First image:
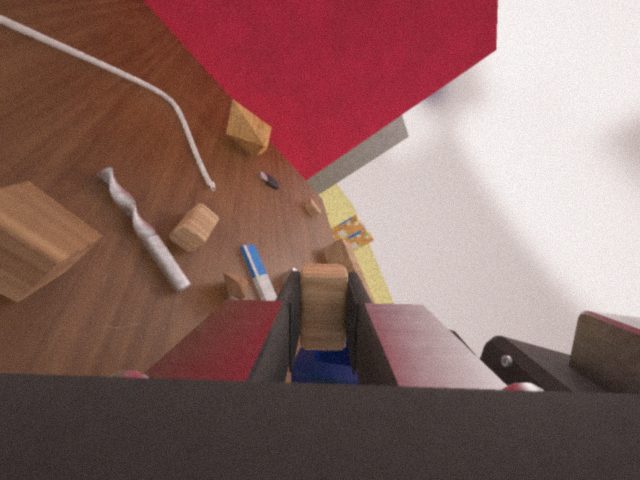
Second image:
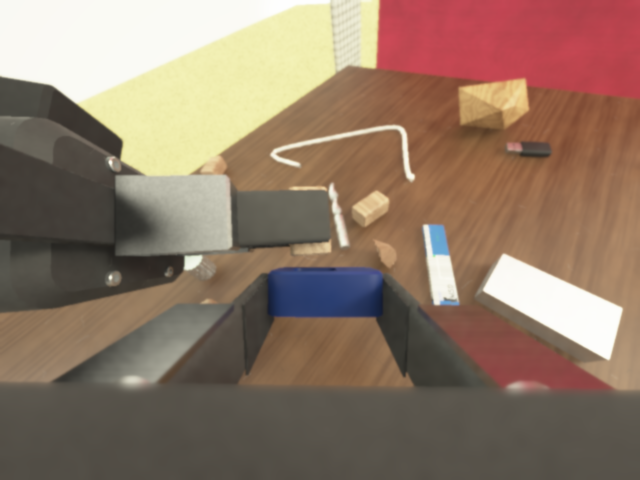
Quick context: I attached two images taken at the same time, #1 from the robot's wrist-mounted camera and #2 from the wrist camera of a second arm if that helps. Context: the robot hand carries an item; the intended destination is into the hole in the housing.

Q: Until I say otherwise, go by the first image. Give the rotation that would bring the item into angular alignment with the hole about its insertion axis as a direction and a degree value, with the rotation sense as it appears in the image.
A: clockwise 10 deg

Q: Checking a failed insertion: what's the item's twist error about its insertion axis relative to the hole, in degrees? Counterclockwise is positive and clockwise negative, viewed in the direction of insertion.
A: 10°

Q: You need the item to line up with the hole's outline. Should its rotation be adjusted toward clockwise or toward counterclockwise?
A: It should be adjusted toward clockwise.

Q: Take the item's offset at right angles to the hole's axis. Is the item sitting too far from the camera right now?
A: No

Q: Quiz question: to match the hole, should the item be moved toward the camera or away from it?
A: Away from it

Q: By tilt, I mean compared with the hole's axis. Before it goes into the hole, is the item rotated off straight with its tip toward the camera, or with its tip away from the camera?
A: It's rotated with its tip away from the camera.

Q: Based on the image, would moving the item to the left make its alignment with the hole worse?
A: Yes

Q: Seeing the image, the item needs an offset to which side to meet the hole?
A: The right

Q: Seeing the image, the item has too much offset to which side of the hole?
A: The left
